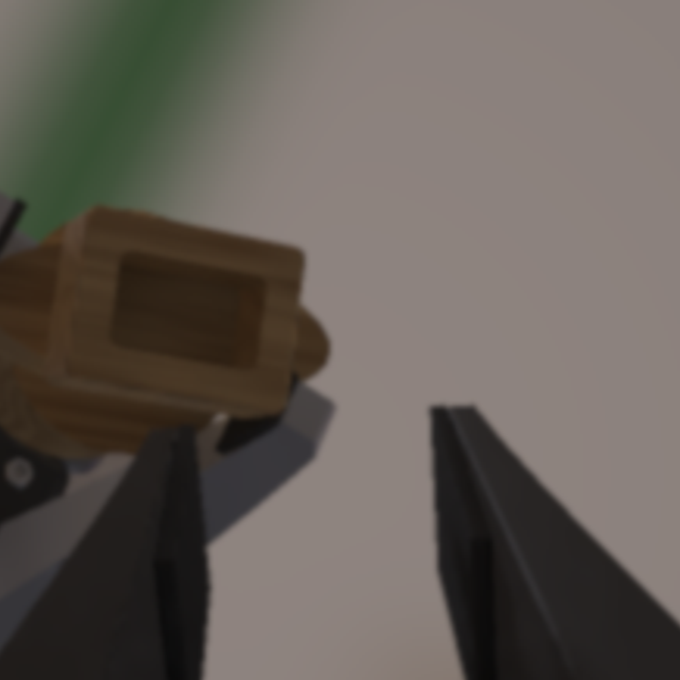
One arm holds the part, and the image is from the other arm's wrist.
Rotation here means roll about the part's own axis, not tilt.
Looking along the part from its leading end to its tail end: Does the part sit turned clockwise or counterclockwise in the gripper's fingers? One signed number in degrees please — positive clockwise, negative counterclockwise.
-21
